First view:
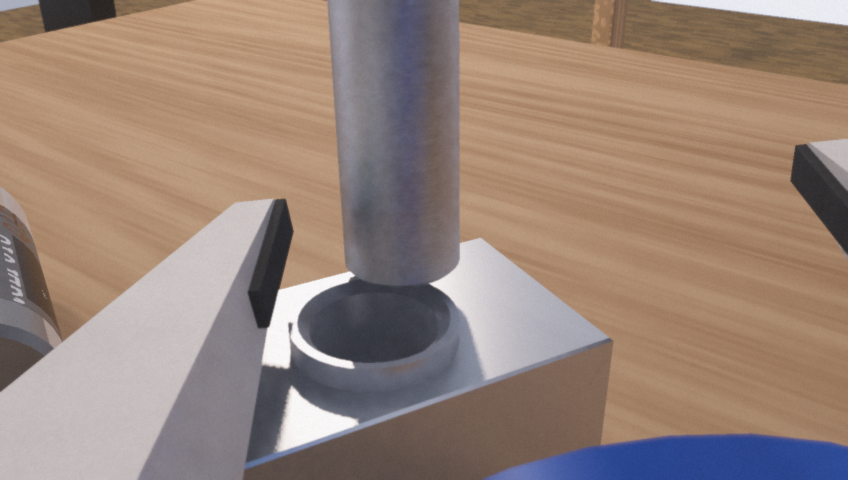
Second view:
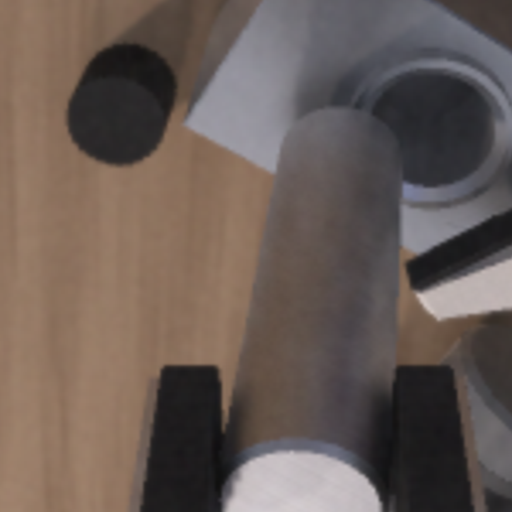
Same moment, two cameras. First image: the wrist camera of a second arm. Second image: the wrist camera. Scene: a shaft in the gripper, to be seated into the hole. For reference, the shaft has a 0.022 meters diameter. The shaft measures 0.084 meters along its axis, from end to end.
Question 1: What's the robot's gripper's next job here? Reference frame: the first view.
Tilt the shaft's tail end 3 deg towards the camera, pivoting on its tip. Move the shaft 6 mm left and 15 mm towards the camera. Then slide it straight in.
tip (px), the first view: (402,263)
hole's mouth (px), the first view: (373,317)
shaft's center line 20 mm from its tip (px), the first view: (399,165)
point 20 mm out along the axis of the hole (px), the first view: (369,215)
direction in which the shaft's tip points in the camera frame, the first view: [0.02, 0.91, 0.42]
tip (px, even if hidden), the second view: (341,158)
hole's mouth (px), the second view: (431,136)
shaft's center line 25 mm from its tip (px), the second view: (332,237)
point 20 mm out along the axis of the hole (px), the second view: (436,193)
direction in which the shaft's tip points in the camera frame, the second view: [0.08, -0.66, 0.75]
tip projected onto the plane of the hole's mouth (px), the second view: (341,153)
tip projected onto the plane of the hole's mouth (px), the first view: (402,272)
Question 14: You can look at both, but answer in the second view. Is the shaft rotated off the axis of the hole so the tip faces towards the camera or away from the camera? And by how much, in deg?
2 deg towards
